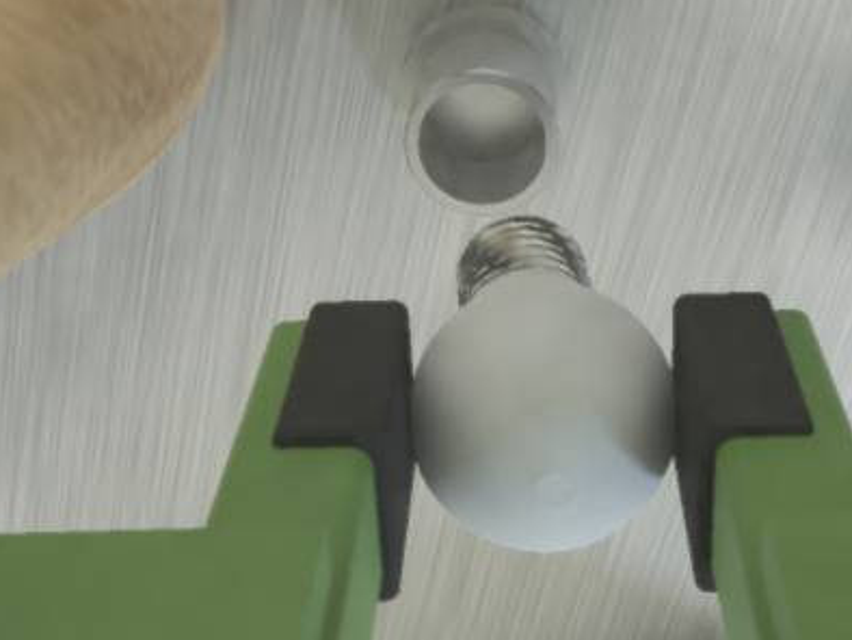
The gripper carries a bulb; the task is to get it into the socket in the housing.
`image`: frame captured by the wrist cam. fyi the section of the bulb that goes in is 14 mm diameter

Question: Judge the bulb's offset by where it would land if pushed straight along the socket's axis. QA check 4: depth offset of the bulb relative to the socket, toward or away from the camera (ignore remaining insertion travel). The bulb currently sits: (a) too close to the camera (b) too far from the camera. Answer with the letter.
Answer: b
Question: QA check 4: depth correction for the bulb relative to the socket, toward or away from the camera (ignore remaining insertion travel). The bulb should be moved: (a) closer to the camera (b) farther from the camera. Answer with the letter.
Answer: a
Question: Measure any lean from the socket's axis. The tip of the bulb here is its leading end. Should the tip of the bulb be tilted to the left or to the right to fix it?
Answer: The tip should be tilted to the right.
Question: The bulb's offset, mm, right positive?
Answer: 5 mm
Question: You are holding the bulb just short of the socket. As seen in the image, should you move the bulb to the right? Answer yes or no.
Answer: No
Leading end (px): x=521, y=272
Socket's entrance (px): x=482, y=145
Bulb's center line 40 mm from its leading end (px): x=554, y=485
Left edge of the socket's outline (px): x=417, y=142
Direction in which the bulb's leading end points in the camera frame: [-0.10, -0.46, 0.88]
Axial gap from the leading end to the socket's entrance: 24 mm
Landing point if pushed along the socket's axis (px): x=521, y=185
